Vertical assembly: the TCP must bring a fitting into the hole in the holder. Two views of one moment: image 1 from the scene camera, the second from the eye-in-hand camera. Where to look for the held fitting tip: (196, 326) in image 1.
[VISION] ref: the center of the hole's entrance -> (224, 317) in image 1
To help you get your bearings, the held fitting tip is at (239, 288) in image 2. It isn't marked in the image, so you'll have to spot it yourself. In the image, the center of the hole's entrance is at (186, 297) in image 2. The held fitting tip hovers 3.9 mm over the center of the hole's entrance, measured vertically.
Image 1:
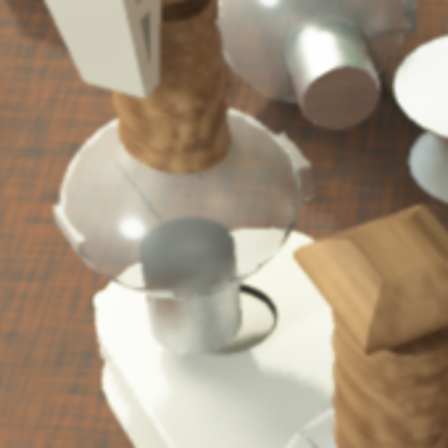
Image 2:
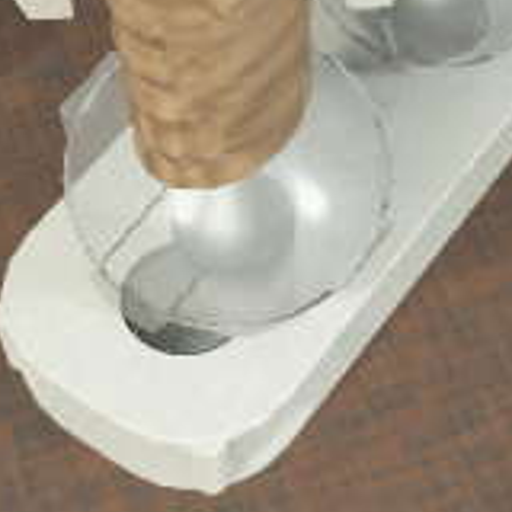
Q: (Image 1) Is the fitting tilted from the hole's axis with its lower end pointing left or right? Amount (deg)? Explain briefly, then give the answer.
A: Lower end at (196, 326)
50 mm back along its center line: (168, 87)
If it were straight, that would be at (179, 94)
The difference has a component of 9.7 px left
At about 6.41 px/mm, that's 9.7 / 6.41 = 1.5 mm
Its top leans asin(1.5 / 50) = 2° that way, so its lower end points right
=> Right, 2°
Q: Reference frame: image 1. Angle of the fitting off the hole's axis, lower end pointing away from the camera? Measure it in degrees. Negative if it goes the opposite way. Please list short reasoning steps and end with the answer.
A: Lower end at (196, 326)
50 mm back along its center line: (168, 87)
If it were straight, that would be at (179, 94)
The difference has a component of 7.6 px away from the camera
At about 3.82 px/mm, that's 7.6 / 3.82 = 2.0 mm
Its top leans asin(2.0 / 50) = 2° that way, so its lower end points towards the camera
=> -2
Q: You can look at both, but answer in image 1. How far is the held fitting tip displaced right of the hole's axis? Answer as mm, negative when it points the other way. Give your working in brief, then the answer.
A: Lower end at (196, 326), hole at (224, 317)
Gap along the axis ≈ 3.9 mm
Pushed straight in, it lands at (197, 342)
Its miss has a component of 28.6 px left
Scale that way ≈ 5.81 px/mm
Offset = 28.6 / 5.81 = 4.9 mm
=> -4.9
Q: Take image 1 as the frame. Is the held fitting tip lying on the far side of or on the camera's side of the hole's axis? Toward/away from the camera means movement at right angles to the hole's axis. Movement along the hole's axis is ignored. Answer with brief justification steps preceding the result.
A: Image 1: lower end at (196, 326), hole at (224, 317)
Image 2: lower end at (239, 288), hole at (186, 297)
Let g be the gap along the axis, d the offset away from image 1's camera, and s the offset to the right in image 1
s ≈ -4.9 mm
In image 1 it looks -1.2 mm out along the axis: 0.73 g + 0.68 d + 0.01 s = -1.2
In image 2 it looks 7.5 mm across the axis (right is positive): -0.9 d - 0.43 s = 7.5
Solving: g = 4.0 mm, d = -6.0 mm
=> Camera's side
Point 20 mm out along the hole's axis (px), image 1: (218, 230)
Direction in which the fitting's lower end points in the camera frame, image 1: [-0.01, 0.79, 0.62]
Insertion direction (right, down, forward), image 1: [-0.04, 0.77, 0.64]
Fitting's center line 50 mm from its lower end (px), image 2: (218, 54)
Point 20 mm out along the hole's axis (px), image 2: (176, 215)
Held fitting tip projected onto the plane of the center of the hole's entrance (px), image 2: (240, 303)
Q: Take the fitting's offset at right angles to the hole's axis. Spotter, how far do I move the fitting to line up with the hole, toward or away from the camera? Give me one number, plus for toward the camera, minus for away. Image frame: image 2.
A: -1.6 mm
